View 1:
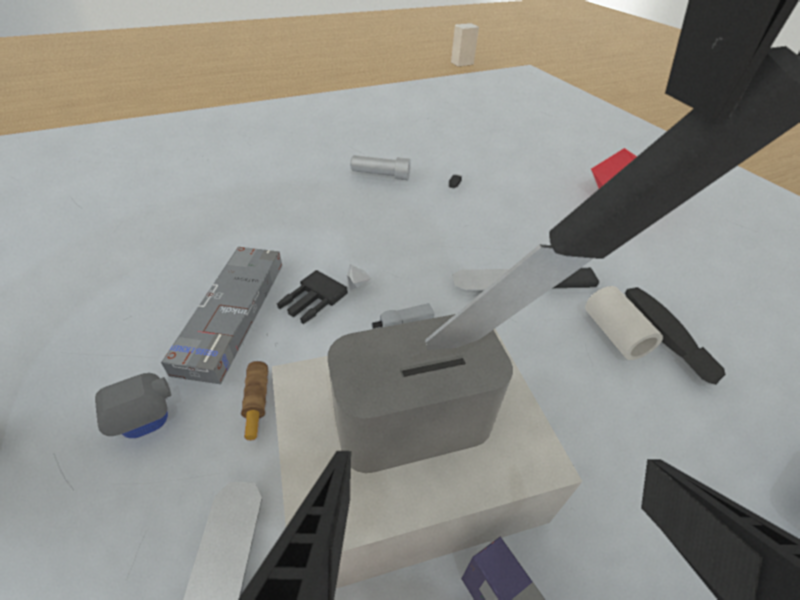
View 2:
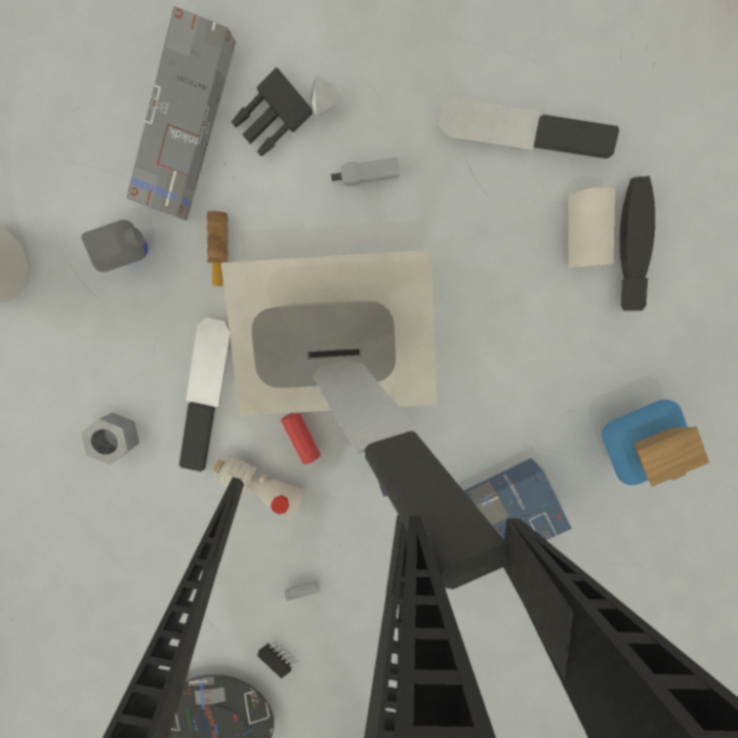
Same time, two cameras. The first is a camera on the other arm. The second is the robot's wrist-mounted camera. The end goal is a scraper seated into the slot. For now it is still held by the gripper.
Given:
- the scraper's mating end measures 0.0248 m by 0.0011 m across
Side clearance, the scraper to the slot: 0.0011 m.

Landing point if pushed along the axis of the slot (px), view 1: (438, 370)
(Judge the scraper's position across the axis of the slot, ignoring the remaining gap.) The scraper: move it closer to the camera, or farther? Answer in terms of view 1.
Farther
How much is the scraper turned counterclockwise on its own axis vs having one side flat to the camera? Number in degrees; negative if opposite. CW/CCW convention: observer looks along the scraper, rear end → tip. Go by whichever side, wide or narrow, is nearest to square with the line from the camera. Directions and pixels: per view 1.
-26
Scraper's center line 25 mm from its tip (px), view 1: (480, 318)
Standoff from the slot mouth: 14.6 mm
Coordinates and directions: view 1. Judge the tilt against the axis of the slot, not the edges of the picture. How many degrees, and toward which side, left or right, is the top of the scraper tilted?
27 degrees, right
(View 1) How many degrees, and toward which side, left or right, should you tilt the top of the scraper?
27 degrees, left
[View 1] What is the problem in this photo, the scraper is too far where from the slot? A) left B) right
B
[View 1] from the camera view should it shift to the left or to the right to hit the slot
to the left
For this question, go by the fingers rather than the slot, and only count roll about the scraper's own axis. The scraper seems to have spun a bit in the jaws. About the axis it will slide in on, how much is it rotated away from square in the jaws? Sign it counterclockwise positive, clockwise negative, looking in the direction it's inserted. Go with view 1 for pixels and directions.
6°
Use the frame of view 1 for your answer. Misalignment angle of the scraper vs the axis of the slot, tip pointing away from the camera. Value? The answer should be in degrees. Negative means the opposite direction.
7
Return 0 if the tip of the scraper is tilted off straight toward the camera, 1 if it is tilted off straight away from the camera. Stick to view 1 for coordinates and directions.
1
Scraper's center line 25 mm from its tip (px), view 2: (350, 387)
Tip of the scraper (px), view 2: (333, 363)
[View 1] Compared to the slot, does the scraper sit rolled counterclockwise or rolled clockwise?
Counterclockwise
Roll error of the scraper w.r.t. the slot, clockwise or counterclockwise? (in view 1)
Counterclockwise
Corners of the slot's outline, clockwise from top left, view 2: (307, 352), (359, 349), (360, 355), (308, 358)
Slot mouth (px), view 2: (334, 353)
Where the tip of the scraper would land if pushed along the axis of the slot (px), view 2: (335, 358)
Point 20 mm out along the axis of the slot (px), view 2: (330, 360)
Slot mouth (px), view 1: (434, 366)
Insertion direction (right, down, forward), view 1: [-0.04, 0.71, 0.70]
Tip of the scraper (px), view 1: (441, 348)
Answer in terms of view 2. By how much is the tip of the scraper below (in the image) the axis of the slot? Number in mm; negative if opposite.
2.7
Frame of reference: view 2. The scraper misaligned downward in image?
Yes
